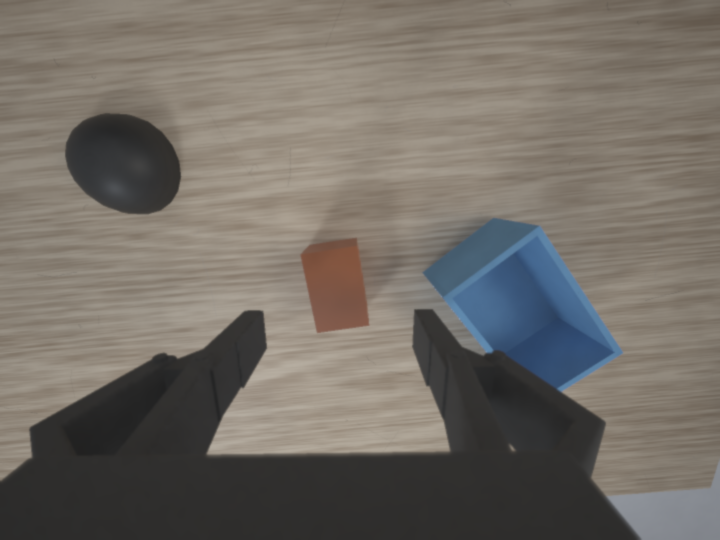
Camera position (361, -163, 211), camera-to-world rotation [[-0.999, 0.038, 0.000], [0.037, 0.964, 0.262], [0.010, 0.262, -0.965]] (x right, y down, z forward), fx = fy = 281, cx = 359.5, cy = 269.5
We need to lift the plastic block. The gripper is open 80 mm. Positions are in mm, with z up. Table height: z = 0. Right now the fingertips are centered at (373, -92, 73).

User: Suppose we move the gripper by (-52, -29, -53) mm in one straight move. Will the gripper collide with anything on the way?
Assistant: Yes

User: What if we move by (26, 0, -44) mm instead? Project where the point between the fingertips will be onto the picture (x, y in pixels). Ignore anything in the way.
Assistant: (305, 301)

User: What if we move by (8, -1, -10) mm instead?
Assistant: (325, 319)
